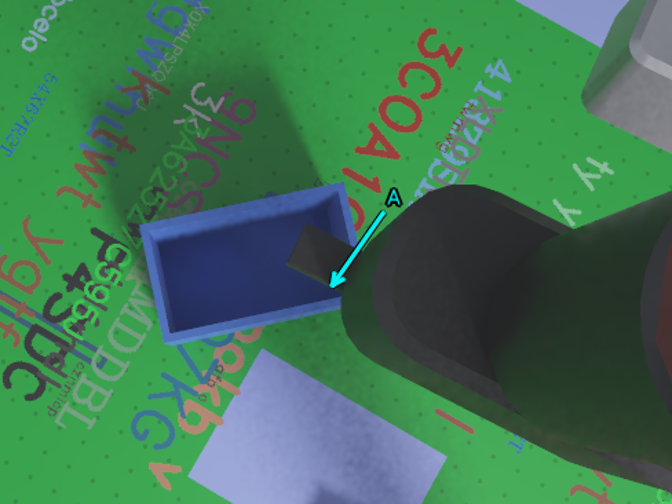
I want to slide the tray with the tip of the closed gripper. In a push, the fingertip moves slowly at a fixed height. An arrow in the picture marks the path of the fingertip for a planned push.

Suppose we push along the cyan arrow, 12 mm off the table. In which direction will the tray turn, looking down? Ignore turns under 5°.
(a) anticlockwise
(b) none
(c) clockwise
c
